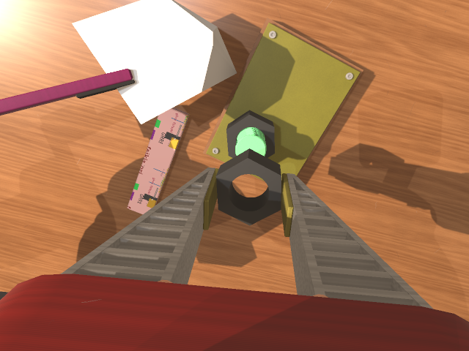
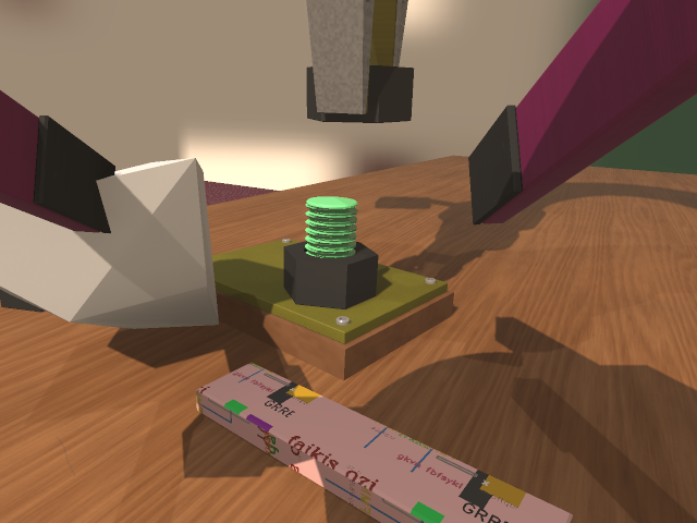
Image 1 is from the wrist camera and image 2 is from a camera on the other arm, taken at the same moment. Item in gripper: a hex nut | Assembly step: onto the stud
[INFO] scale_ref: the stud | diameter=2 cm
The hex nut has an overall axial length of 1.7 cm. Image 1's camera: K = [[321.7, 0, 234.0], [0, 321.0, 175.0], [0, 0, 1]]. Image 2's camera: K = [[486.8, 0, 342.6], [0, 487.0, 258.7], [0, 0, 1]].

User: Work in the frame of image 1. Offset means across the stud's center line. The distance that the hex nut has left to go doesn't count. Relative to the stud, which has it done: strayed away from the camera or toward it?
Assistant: away
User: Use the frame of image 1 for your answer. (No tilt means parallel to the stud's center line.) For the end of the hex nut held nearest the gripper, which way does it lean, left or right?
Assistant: left
